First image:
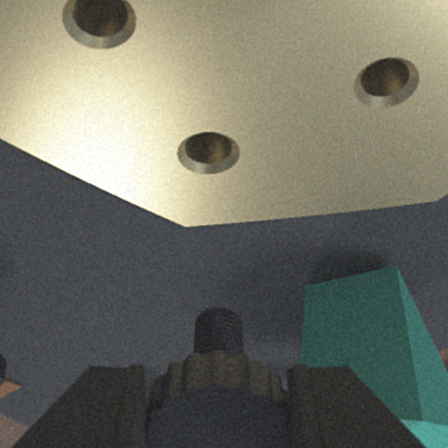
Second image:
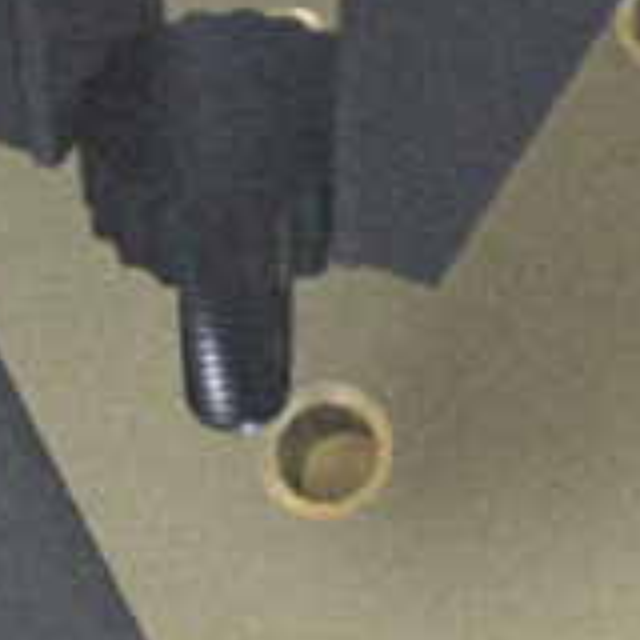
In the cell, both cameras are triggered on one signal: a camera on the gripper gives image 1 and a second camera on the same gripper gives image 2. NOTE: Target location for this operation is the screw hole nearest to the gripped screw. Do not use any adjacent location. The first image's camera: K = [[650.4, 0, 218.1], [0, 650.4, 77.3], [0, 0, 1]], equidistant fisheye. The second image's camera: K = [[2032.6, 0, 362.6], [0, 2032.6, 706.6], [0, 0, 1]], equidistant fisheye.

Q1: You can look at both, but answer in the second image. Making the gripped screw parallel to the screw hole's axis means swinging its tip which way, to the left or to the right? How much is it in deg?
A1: right, 9°
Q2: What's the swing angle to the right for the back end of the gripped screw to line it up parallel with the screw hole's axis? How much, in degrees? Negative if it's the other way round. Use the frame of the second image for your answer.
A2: -9
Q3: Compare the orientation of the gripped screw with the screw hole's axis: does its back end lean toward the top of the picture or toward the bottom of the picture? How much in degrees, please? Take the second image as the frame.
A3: up, 27°
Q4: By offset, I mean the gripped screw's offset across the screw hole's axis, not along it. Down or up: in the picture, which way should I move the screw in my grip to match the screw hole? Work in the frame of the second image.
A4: up
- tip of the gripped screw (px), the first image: [218, 325]
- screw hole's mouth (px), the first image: [208, 153]
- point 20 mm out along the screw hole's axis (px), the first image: [210, 237]
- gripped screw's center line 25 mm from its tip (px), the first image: [218, 426]
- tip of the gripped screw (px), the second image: [237, 393]
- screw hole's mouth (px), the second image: [324, 449]
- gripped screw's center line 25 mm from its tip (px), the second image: [231, 135]
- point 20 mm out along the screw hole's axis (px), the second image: [281, 399]
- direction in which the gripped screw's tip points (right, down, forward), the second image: [-0.03, 0.52, 0.85]
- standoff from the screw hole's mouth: 35.7 mm
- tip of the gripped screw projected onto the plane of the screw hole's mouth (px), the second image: [322, 485]
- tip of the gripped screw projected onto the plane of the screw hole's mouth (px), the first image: [214, 164]
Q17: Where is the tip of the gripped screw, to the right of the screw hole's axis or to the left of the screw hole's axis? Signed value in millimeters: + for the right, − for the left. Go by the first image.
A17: 1.1
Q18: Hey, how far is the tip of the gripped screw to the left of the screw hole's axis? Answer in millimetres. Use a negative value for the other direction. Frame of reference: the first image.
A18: -1.1
